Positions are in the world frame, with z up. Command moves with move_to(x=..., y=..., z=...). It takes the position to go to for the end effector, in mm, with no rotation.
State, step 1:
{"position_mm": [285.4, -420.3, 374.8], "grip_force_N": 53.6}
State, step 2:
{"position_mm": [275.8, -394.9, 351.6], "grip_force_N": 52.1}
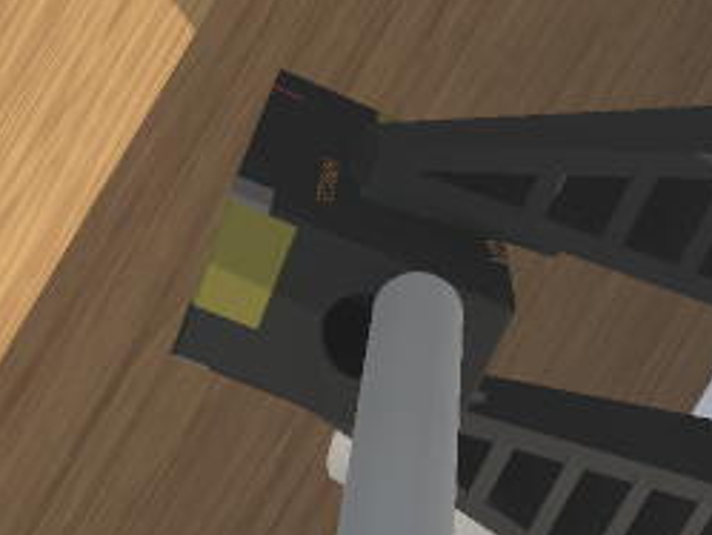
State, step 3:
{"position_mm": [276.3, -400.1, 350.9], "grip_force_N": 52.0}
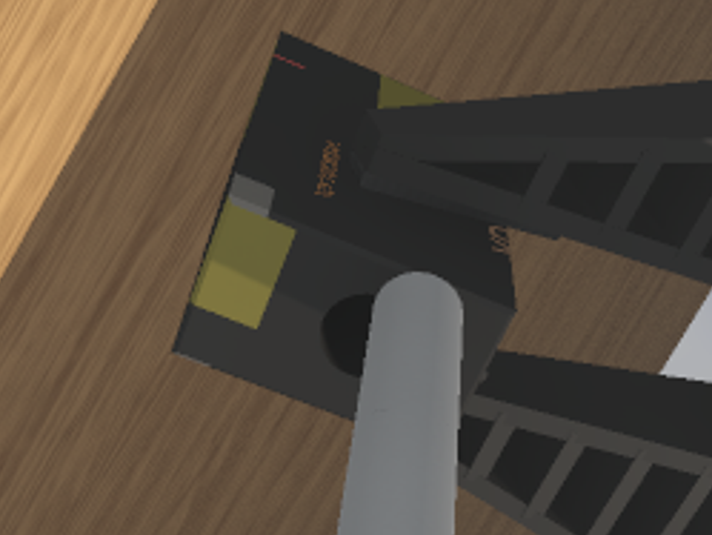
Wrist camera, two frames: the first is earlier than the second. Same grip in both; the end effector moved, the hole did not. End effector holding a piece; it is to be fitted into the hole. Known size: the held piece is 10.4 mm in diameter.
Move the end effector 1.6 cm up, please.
move_to(x=276.3, y=-400.1, z=366.9)

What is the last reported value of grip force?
52.0 N
